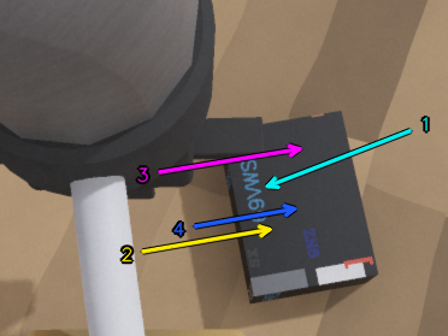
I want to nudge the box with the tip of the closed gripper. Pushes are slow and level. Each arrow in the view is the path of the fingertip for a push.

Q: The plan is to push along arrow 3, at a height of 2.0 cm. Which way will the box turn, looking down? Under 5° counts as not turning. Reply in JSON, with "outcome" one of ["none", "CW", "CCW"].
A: {"outcome": "CW"}
